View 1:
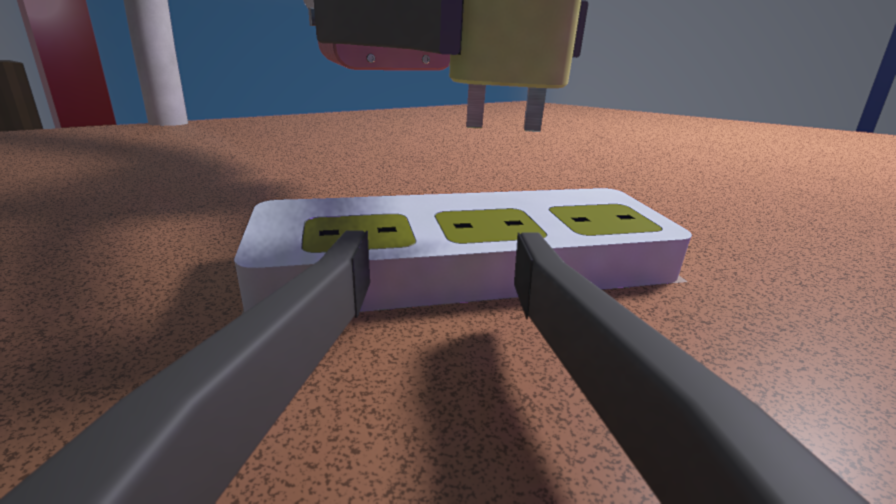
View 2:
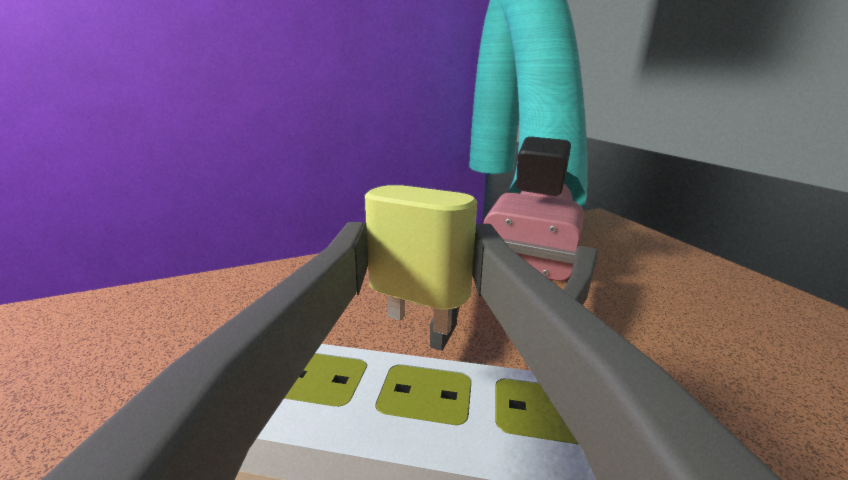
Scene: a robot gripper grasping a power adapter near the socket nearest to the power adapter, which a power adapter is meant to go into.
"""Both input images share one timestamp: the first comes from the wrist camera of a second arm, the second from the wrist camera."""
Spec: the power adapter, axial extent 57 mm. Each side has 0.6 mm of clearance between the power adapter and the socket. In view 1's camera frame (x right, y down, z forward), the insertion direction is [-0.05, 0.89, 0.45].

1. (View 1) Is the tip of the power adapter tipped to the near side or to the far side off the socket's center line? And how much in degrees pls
0°
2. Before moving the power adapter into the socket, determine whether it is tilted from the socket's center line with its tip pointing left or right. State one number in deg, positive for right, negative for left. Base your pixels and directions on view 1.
0
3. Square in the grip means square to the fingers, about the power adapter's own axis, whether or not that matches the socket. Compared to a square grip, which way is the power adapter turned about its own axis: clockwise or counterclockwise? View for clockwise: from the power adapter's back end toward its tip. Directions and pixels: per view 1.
Clockwise
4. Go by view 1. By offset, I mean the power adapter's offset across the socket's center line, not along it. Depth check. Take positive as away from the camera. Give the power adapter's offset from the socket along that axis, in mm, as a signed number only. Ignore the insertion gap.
+3.8
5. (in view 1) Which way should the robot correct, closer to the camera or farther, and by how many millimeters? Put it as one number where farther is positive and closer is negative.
-3.8 mm
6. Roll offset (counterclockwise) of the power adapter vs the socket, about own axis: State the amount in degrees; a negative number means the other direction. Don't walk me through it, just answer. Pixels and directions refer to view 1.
-17
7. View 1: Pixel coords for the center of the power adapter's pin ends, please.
(502, 129)
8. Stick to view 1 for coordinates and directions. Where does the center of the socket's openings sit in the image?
(488, 224)
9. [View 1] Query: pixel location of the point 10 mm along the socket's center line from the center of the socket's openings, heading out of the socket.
(490, 201)
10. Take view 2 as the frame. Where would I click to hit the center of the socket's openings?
(425, 391)
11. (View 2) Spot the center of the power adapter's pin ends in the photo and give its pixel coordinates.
(418, 324)
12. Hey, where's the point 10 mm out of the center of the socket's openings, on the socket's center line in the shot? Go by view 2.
(425, 374)
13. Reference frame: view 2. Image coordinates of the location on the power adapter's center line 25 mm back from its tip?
(419, 271)
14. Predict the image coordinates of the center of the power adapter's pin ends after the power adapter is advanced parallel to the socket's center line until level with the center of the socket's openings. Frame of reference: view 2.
(417, 395)
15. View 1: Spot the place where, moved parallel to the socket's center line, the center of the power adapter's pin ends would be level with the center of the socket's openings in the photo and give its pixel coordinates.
(493, 221)
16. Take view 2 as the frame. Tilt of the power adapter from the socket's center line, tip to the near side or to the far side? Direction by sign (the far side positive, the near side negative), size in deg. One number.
0
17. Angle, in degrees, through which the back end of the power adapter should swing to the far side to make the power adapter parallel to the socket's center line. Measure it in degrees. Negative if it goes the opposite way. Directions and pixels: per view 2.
0
